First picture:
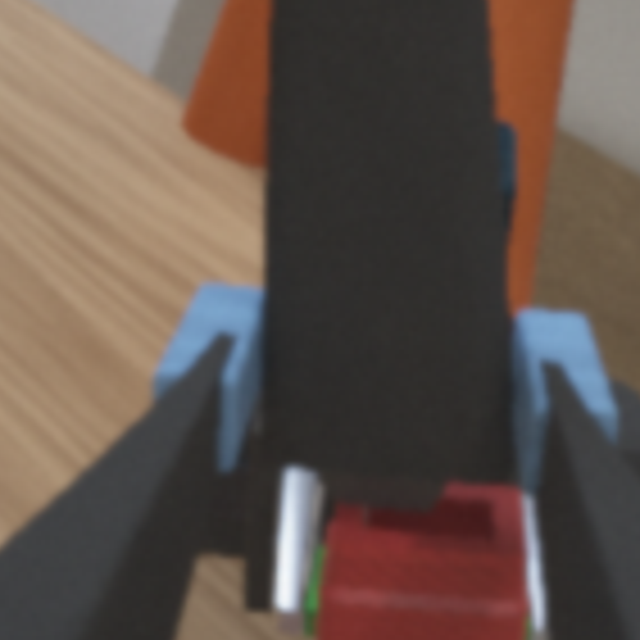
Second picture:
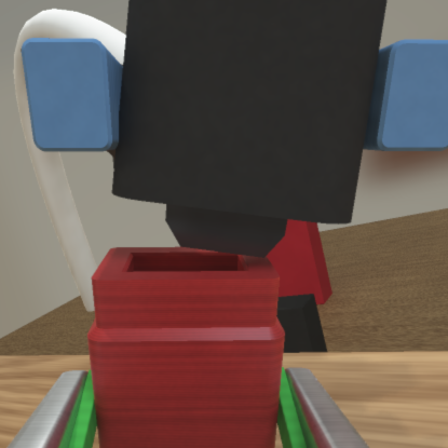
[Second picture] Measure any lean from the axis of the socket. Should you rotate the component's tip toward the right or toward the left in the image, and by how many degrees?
Toward the right, 5.6°

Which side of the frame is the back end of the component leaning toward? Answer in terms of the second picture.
Right

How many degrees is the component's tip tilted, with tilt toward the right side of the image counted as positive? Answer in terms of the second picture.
-5.6°

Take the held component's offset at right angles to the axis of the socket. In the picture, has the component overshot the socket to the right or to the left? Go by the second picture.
It has overshot to the right.

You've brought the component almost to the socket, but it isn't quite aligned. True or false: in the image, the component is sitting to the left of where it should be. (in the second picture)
False

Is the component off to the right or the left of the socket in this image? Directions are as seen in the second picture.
The right
